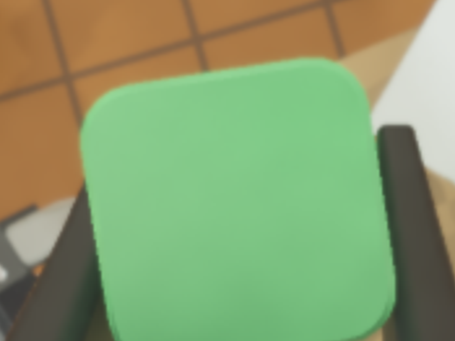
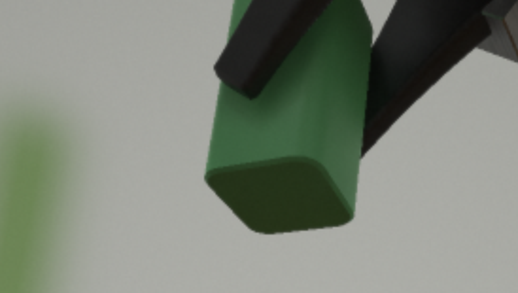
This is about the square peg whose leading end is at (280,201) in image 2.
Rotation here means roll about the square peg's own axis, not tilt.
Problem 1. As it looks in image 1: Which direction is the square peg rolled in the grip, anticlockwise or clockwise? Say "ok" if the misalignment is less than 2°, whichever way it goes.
Anticlockwise
